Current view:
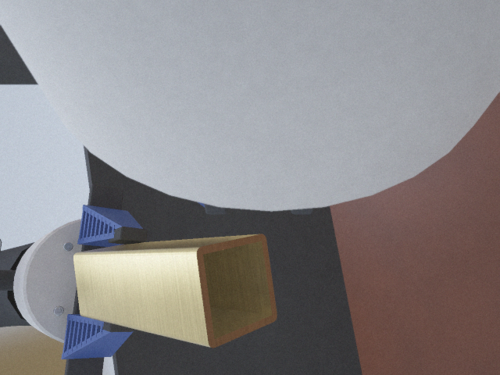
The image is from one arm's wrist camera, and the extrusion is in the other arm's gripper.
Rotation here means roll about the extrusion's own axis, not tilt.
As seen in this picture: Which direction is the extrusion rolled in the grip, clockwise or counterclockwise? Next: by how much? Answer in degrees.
15 degrees counterclockwise

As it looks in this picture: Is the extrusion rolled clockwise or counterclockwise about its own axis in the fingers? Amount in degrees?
15 degrees counterclockwise

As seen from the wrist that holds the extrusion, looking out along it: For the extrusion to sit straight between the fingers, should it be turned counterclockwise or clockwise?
Counterclockwise

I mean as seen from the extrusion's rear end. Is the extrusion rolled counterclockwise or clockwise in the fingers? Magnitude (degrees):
15 degrees clockwise
